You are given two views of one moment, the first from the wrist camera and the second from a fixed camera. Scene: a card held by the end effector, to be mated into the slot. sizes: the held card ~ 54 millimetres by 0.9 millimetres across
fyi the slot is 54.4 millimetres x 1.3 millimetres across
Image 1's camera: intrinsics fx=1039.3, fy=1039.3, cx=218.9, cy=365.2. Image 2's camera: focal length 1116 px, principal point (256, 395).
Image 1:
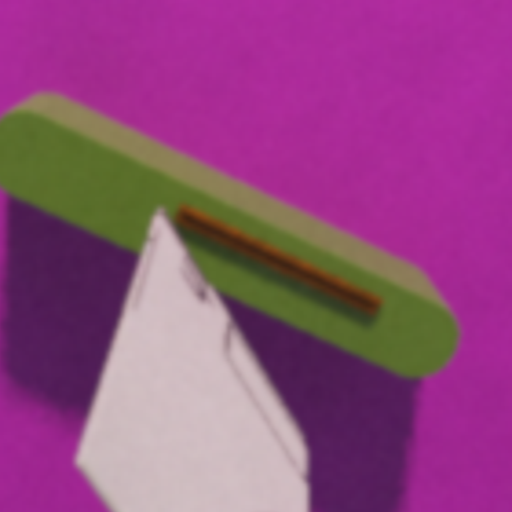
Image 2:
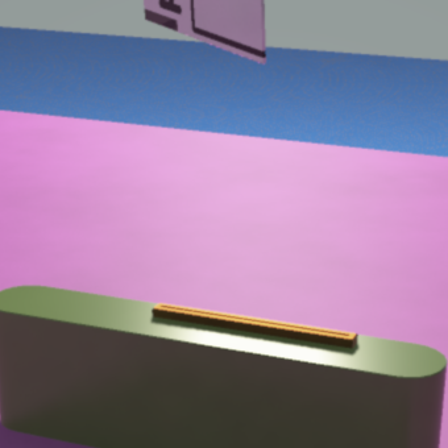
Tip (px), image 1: (234, 331)
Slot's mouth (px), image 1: (279, 261)
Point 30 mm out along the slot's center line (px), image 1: (286, 296)
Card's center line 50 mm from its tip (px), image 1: (223, 472)
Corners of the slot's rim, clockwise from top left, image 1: (187, 215), (371, 302), (368, 306), (185, 220)
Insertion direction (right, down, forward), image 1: [0.00, -0.35, 0.94]
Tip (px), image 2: (201, 40)
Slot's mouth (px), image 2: (252, 320)
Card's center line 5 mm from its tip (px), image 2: (200, 19)
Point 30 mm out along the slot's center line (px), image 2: (253, 212)
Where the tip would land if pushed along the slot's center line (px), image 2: (205, 313)
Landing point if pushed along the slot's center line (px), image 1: (230, 239)
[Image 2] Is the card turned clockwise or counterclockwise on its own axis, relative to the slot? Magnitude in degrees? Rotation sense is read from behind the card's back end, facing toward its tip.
Clockwise, 35°
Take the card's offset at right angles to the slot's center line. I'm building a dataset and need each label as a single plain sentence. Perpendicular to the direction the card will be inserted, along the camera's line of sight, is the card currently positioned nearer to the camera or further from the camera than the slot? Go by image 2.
It is positioned further from the camera.
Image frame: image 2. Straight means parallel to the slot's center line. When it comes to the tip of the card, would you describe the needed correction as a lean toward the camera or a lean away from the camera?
Toward
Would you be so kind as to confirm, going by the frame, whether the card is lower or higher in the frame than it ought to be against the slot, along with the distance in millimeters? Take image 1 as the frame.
Higher, 5.8 mm
